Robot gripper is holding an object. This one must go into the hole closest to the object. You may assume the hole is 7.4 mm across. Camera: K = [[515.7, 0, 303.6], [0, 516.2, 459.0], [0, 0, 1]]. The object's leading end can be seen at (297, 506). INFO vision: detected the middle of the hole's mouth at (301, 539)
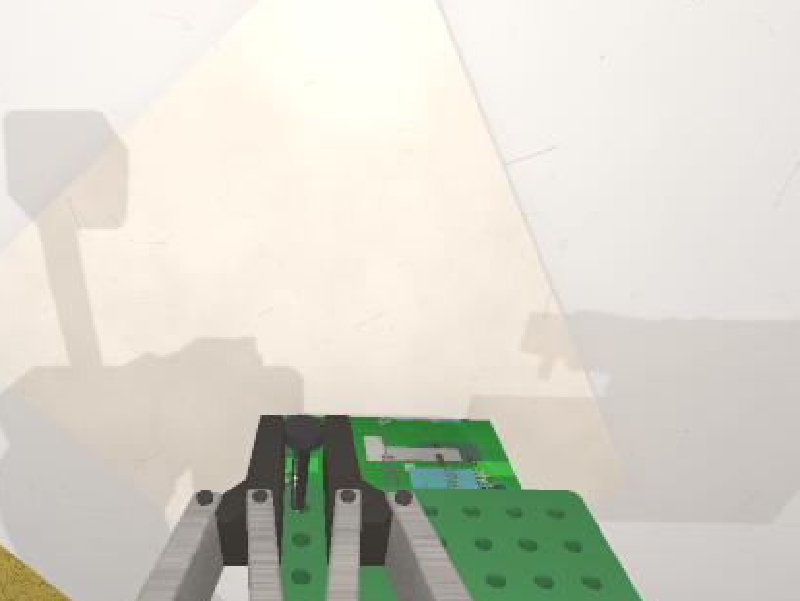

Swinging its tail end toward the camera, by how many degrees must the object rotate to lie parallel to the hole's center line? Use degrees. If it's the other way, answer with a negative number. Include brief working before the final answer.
If it were straight, the object would be seen about 45° from end-on
It's seen about 45° from end-on
Its tail end leans 45 - 45 = 0°
So: 0

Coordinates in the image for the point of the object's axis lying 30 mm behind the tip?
(302, 443)

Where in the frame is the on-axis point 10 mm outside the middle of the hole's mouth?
(302, 522)

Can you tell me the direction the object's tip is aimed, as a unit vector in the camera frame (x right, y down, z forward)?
[-0.07, 0.77, 0.64]

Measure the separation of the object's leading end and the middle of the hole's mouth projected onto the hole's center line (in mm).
16.8 mm

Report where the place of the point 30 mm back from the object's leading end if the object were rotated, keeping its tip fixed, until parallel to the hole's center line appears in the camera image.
(299, 443)

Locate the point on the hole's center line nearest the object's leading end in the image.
(302, 509)
